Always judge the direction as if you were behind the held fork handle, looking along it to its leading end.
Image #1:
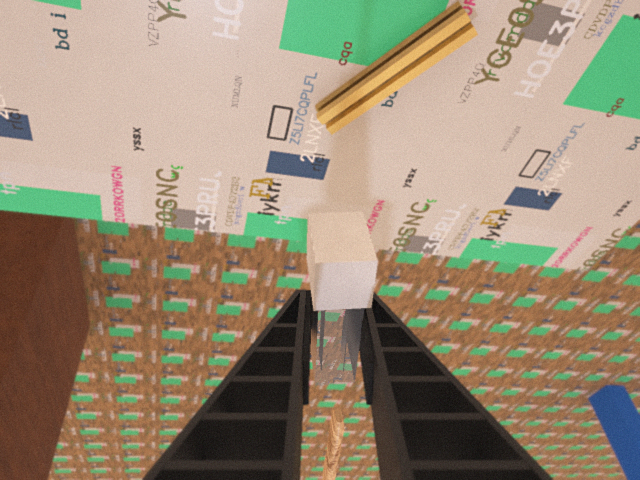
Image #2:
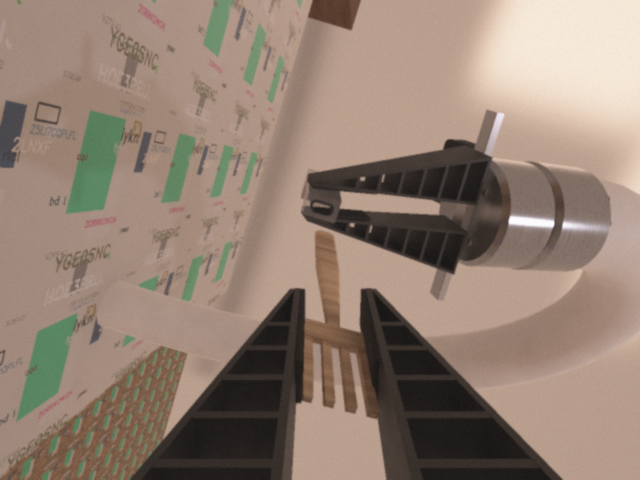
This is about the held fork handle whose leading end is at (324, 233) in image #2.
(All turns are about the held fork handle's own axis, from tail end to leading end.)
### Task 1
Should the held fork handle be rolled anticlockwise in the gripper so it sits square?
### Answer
Yes
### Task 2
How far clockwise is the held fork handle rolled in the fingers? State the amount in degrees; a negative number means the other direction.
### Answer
17
